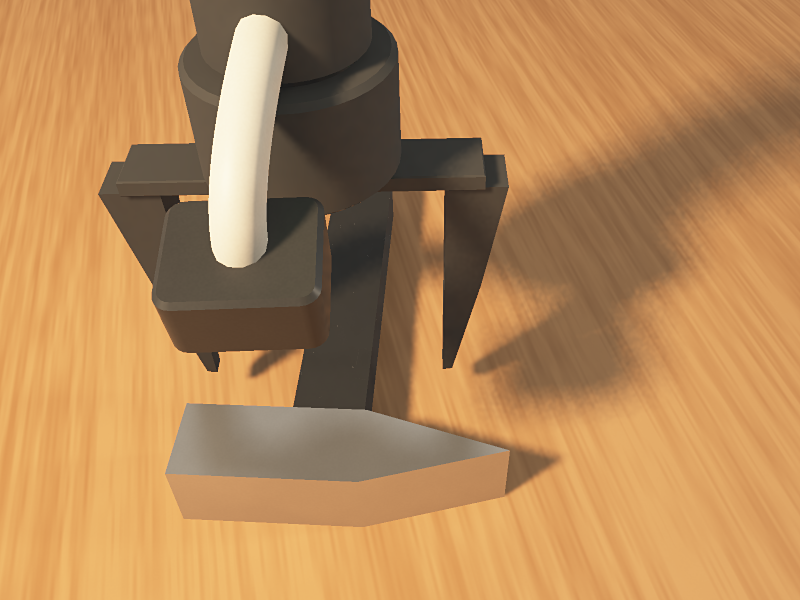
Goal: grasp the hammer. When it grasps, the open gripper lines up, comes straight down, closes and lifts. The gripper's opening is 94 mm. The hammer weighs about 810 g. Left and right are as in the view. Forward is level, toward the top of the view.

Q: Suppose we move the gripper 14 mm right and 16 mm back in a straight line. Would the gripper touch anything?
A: No.
